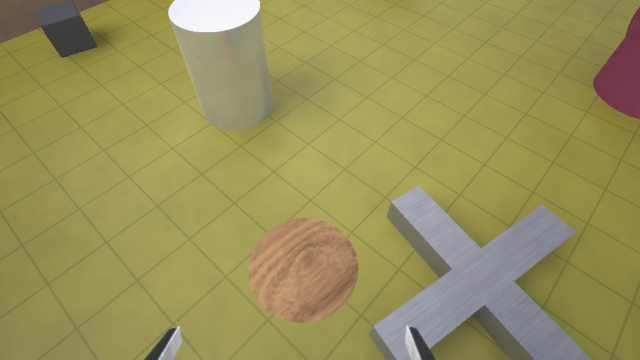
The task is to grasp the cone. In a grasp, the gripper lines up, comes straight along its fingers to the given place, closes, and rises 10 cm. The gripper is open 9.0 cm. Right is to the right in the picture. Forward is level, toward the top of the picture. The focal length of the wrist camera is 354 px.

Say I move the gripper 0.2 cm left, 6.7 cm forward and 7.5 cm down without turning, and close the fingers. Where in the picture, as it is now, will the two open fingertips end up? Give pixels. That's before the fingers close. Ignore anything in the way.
(235, 256) and (367, 256)

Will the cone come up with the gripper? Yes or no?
No

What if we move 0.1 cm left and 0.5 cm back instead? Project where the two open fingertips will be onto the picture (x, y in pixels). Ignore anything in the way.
(176, 348) and (406, 347)

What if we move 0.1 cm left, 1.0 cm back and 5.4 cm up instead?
(101, 327) and (447, 326)
